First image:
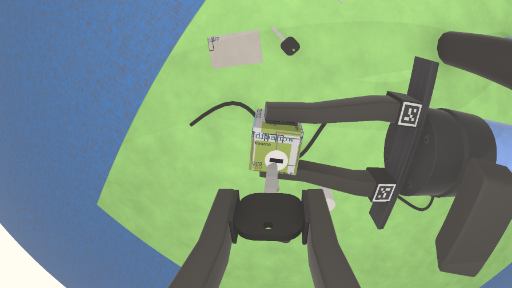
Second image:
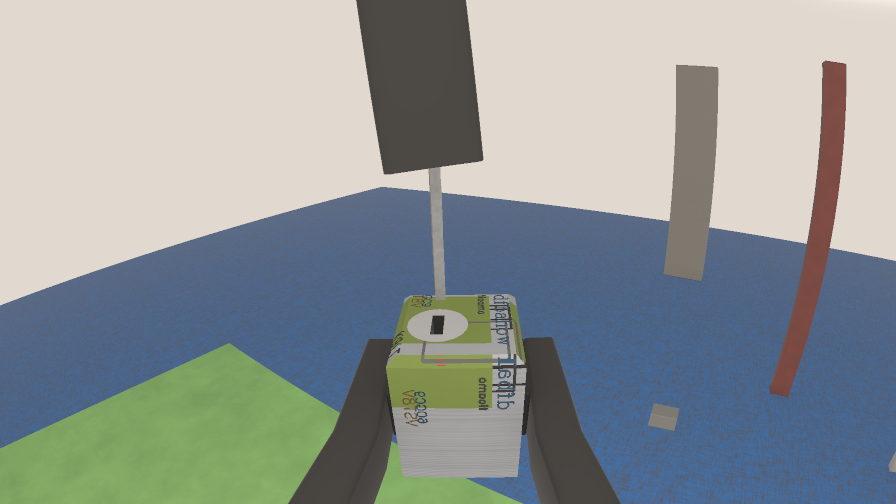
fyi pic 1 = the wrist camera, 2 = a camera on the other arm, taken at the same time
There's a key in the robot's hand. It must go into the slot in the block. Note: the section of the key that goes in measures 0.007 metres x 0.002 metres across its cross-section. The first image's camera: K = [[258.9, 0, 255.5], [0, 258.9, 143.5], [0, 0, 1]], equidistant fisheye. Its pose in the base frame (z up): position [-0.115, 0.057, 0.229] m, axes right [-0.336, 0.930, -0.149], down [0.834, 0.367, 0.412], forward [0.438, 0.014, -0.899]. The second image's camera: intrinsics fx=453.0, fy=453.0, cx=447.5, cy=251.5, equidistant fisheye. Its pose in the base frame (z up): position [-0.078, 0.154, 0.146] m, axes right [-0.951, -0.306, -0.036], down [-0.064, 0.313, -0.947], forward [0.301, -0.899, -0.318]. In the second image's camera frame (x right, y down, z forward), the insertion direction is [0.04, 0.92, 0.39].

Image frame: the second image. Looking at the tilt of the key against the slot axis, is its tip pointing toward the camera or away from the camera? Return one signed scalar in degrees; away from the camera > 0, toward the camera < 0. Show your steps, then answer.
If it were straight, the key would be seen about 61° from end-on
It's seen about 63° from end-on
Its rear end leans 63 - 61 = 2° away from the camera, so its tip points toward the camera
Answer: -2

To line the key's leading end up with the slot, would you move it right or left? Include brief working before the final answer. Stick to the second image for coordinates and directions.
Tip at [440, 297], slot at [437, 324]
Gap along the axis ≈ 5.9 mm
Pushed straight in, it lands at [441, 321]
Its miss has a component of 4.3 px right
Scale that way ≈ 4.68 px/mm
Offset = 4.3 / 4.68 = 0.9 mm
Answer: Left

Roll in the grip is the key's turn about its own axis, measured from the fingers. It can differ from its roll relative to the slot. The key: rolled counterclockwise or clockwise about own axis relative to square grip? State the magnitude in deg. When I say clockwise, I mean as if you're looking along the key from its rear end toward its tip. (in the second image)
0 degrees

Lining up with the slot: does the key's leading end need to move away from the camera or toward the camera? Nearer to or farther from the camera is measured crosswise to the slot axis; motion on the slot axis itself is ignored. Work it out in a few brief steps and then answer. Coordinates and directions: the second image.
The second image: tip at [440, 297], slot at [437, 324]
The first image: tip at [274, 164], slot at [276, 160]
Let g be the gap along the axis, d the offset away from the second image's camera, and s the offset to the right in the second image
s ≈ 0.9 mm
In the second image it looks 5.6 mm out along the axis: 0.85 g + 0.53 d = 5.6
In the first image it looks -1.0 mm across the axis (right is positive): -1.0 d + 0.03 s = -1.0
Solving: g = 5.9 mm, d = 1.0 mm
Answer: Toward
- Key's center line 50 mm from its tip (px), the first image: [268, 228]
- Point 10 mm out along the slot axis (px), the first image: [276, 169]
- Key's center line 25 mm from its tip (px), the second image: [434, 179]
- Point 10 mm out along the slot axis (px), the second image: [435, 283]
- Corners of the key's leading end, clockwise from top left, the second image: [435, 295], [444, 295], [445, 299], [435, 300]
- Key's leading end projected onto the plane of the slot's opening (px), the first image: [274, 159]
